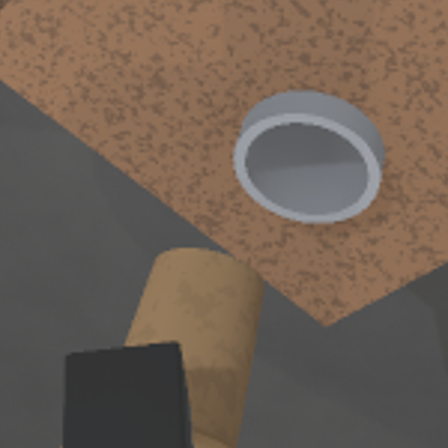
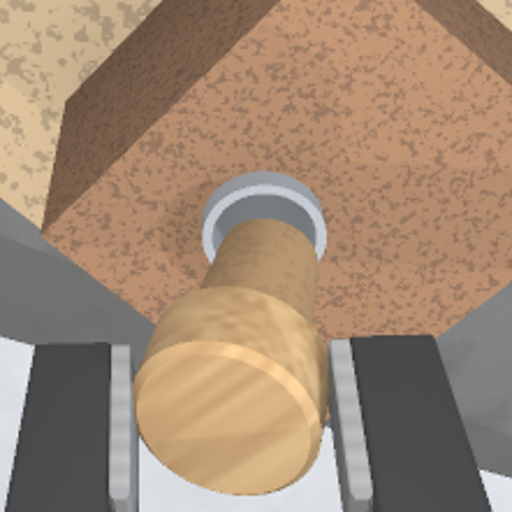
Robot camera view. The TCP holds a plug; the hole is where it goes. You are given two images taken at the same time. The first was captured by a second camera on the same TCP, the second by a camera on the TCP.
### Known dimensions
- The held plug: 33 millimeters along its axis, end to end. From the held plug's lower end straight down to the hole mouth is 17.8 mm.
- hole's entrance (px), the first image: [306, 170]
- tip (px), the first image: [208, 277]
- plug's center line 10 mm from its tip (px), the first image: [188, 357]
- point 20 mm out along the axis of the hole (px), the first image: [274, 298]
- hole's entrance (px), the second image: [264, 238]
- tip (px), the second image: [268, 260]
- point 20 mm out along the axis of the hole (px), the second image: [274, 321]
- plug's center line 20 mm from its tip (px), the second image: [241, 354]
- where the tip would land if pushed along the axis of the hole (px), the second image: [259, 191]
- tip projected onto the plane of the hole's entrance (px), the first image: [241, 166]
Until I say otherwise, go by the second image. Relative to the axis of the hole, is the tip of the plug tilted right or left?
right
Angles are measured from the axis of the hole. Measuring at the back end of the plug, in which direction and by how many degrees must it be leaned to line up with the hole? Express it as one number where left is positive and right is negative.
-13°
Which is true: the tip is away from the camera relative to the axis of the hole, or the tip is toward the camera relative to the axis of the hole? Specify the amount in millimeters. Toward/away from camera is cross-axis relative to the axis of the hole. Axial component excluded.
8 mm toward
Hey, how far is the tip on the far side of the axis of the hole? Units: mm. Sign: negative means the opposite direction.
-8
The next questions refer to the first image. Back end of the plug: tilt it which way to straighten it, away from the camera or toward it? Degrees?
Toward the camera, 13°
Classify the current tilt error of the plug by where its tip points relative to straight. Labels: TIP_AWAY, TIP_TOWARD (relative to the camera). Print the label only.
TIP_TOWARD
